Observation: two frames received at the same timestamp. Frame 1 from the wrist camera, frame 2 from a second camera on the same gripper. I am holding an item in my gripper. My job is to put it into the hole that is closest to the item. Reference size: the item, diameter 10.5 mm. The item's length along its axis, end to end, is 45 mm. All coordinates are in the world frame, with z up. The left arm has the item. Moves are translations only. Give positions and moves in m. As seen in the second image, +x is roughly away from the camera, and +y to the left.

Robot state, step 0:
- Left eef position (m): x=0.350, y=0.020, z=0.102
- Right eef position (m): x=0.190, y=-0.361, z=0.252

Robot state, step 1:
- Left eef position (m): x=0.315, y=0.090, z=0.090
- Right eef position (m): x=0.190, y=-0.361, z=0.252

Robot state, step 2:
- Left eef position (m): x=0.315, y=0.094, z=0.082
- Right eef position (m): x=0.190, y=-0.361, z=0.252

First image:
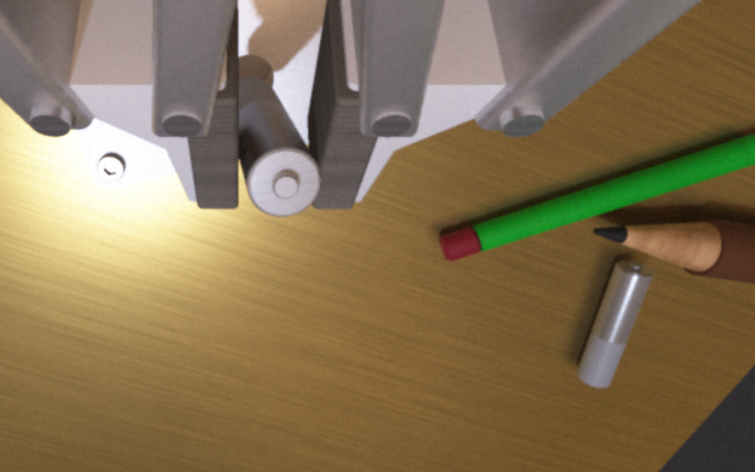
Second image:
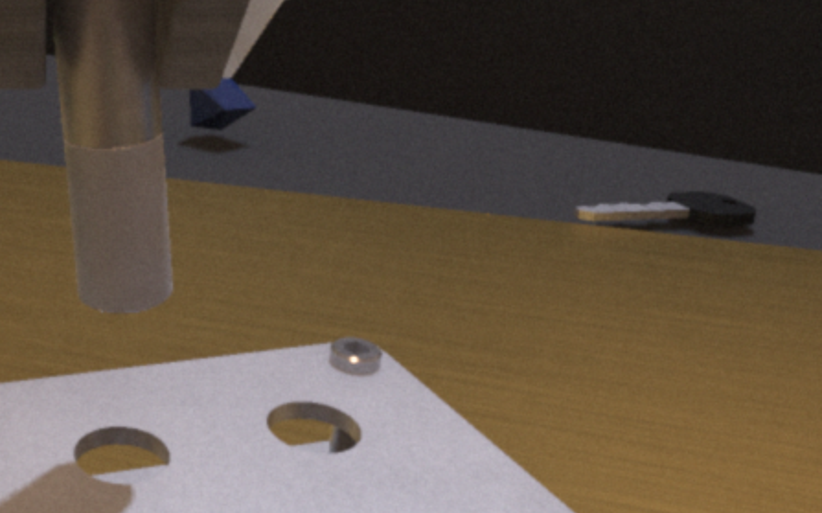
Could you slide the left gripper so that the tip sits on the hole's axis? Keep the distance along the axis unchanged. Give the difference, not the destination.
x=0.000, y=0.000, z=0.000

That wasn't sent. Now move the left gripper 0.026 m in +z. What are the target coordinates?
x=0.315, y=0.094, z=0.108

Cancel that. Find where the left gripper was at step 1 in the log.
x=0.315, y=0.090, z=0.090
